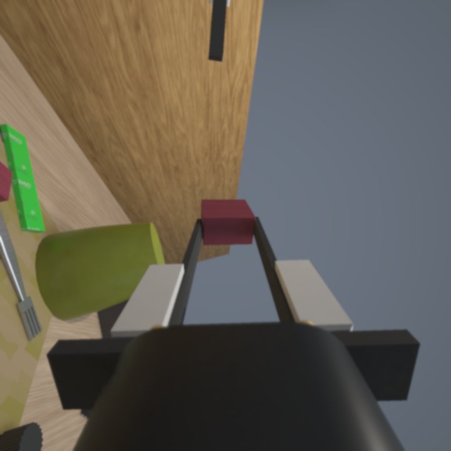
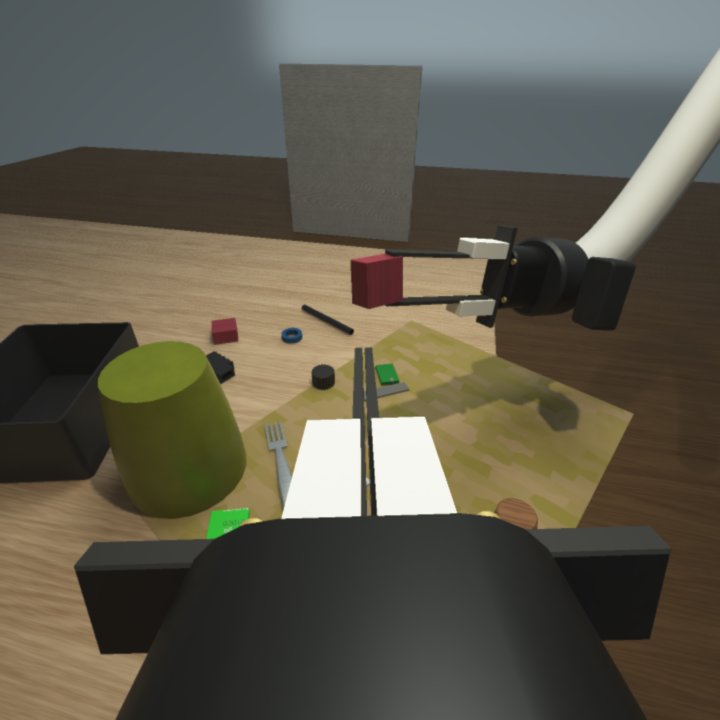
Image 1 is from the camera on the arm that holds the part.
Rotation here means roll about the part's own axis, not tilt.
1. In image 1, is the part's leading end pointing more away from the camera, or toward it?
away

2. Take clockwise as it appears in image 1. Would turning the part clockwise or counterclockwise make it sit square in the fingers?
counterclockwise
